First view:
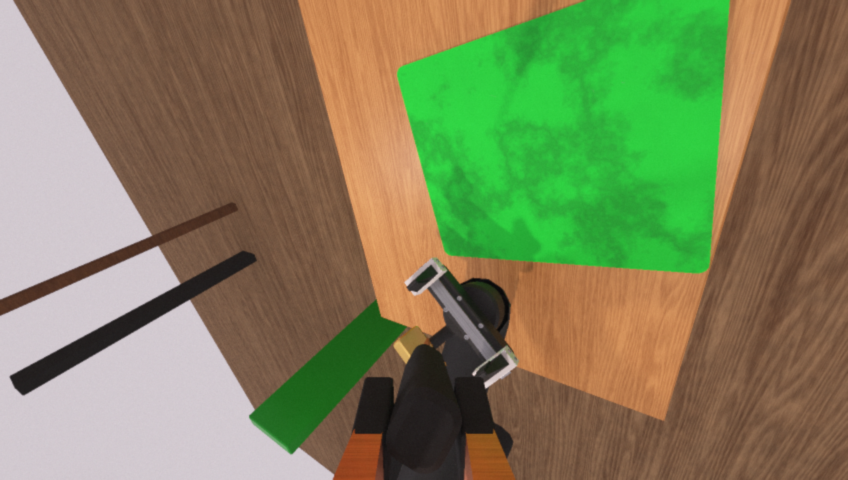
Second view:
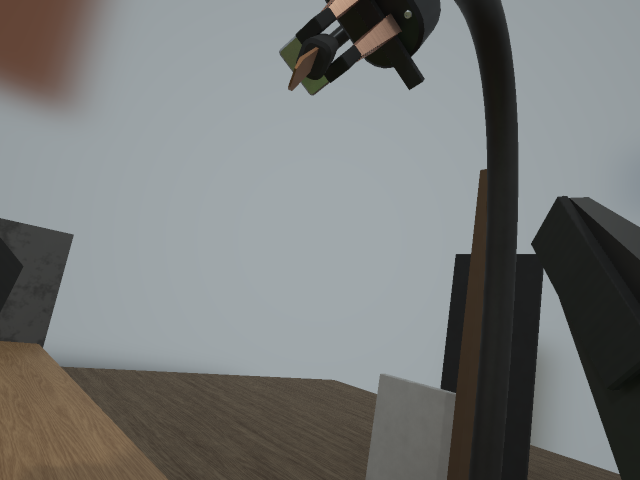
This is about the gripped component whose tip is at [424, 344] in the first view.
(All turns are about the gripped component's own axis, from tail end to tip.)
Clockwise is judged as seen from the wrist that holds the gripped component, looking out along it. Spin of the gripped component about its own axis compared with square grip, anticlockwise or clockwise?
Clockwise

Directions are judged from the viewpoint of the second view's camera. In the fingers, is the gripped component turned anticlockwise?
Yes

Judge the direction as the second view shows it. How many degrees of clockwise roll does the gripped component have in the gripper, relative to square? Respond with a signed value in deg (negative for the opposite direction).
-30

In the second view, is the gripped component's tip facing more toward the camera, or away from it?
Toward

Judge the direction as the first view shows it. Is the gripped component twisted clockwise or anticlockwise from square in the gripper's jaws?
Clockwise
